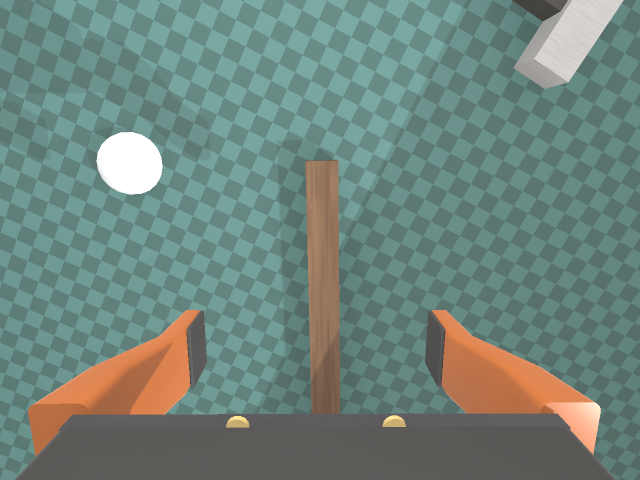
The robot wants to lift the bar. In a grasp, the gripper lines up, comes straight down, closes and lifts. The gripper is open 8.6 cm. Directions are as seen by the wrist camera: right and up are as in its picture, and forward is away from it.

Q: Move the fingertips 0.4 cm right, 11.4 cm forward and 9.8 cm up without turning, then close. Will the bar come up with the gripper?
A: Yes

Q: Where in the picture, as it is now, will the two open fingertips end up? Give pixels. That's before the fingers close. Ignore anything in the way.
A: (259, 151) and (386, 151)

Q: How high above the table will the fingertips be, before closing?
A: 0.7 cm
